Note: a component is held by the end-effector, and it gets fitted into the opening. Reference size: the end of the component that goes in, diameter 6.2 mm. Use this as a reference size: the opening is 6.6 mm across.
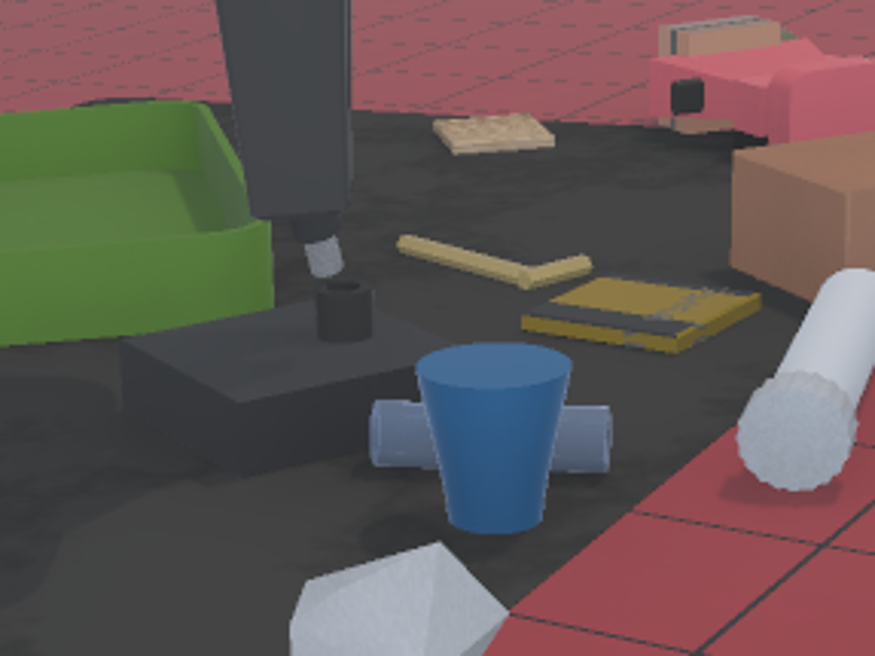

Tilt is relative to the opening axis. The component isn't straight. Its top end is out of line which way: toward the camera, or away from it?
toward

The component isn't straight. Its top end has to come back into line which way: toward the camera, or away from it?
away

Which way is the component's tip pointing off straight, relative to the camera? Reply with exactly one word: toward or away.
away

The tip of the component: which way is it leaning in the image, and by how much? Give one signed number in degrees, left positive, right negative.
-11°

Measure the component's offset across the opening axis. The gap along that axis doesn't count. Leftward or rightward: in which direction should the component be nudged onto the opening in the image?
Rightward

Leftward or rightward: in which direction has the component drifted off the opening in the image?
Leftward

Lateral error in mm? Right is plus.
-3 mm

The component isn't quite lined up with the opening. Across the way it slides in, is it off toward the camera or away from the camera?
away

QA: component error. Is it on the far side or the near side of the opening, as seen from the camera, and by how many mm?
Far side, 6 mm
